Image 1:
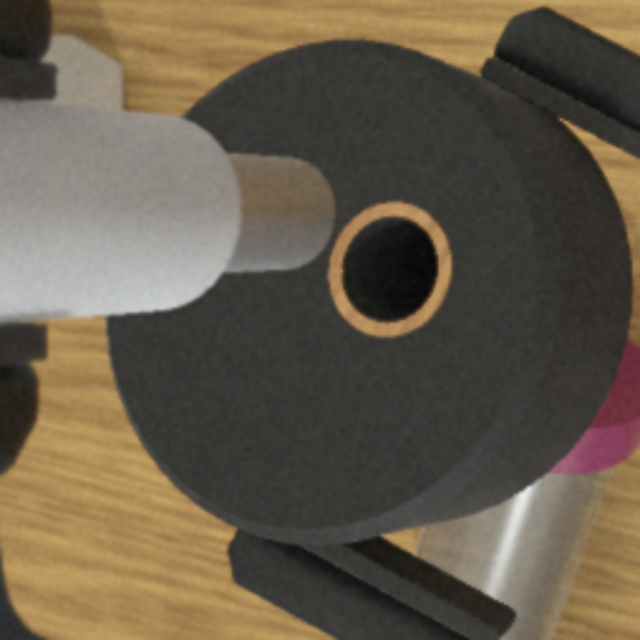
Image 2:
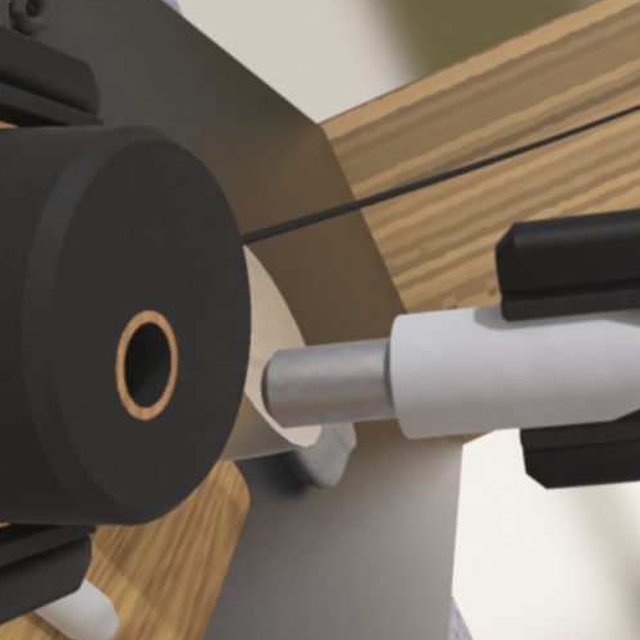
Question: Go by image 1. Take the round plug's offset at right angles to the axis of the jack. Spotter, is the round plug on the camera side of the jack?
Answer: No
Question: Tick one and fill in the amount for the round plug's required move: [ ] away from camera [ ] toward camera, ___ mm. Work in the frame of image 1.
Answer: Toward camera, 1.1 mm
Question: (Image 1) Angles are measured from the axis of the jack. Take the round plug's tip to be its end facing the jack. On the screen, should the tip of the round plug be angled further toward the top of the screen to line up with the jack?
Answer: No
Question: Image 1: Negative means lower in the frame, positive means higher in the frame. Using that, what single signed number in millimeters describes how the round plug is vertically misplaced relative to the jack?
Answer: +3.2 mm
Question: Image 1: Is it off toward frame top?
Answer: Yes
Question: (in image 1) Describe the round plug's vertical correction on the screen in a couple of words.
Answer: Move it down
